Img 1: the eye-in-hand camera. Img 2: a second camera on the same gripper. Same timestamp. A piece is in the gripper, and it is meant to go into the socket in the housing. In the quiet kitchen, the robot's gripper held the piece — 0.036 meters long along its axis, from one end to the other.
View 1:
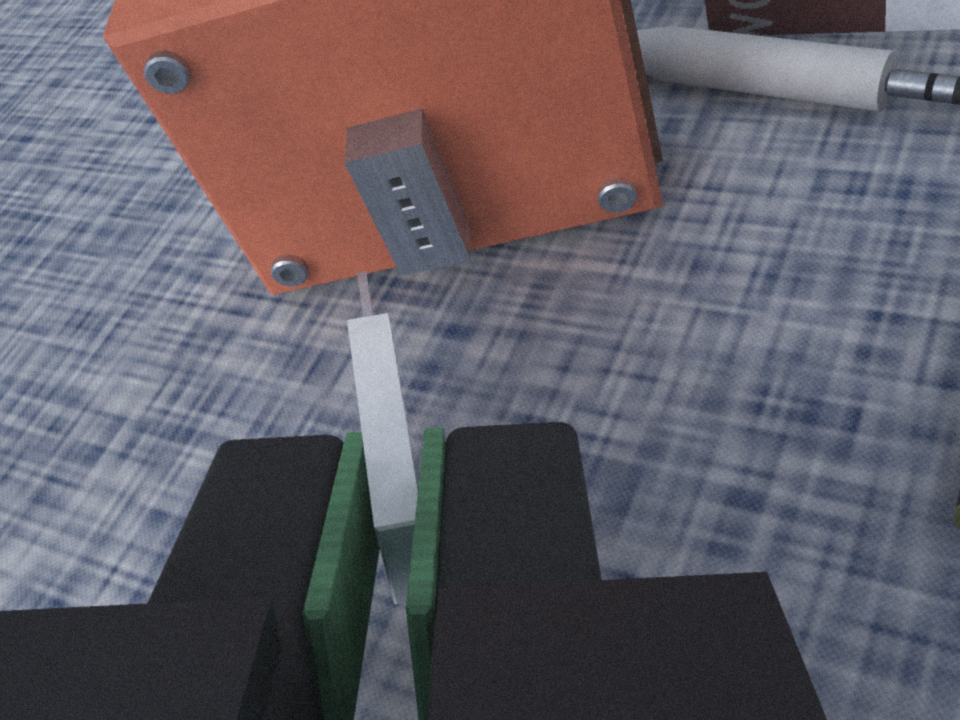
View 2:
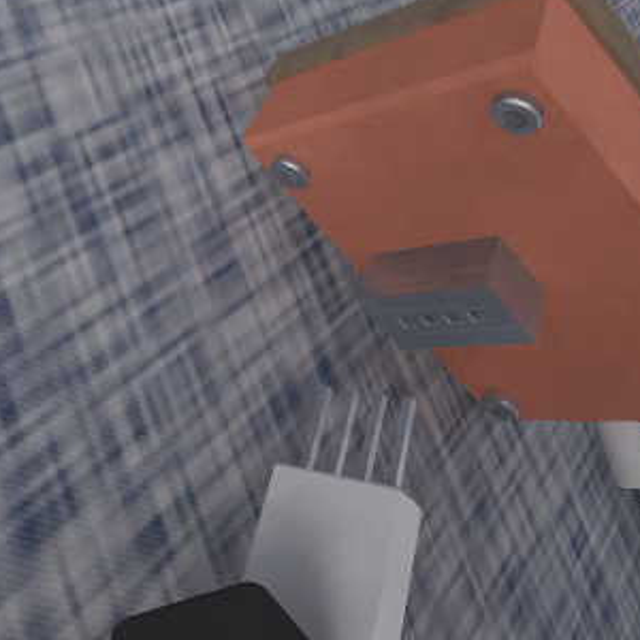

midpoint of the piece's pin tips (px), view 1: (368, 306)
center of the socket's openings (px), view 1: (410, 214)
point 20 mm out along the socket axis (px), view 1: (407, 335)
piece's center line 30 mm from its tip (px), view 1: (400, 516)
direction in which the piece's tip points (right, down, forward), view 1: [-0.18, -0.75, 0.64]
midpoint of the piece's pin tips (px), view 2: (367, 393)
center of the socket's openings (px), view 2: (440, 320)
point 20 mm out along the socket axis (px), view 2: (388, 501)
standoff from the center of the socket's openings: 12.6 mm
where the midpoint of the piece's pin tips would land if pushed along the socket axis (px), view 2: (401, 289)
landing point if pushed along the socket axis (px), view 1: (372, 233)

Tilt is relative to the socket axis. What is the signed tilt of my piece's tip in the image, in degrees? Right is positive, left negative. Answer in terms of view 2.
-6°

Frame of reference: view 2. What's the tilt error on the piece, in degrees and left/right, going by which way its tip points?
6° left

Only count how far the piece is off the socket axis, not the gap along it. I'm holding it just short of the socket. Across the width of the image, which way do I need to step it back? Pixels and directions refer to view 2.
To the right.

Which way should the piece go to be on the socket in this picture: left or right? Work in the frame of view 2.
right

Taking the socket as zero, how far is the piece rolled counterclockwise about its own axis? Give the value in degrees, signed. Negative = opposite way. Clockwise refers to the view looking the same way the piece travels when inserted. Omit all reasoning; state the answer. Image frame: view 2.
-13

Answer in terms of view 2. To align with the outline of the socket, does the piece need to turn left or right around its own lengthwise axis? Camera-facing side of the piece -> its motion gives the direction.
left

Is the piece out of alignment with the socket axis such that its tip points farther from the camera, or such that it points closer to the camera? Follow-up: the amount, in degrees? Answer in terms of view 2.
closer, 7°

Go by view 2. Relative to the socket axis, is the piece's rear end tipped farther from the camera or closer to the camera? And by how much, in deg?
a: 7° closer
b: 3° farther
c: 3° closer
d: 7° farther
d

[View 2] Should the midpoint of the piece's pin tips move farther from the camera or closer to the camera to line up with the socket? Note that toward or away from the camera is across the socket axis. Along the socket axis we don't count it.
farther

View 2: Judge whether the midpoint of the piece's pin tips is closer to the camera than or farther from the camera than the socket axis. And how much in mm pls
closer, 2.7 mm
